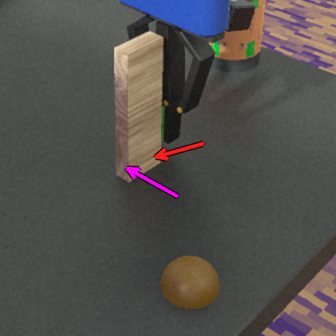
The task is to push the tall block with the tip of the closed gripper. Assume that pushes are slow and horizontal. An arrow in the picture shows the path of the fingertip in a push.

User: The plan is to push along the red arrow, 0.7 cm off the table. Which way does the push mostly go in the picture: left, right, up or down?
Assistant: left

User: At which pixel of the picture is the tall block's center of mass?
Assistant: (138, 108)

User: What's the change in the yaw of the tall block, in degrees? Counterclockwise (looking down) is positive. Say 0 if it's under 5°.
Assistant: 0
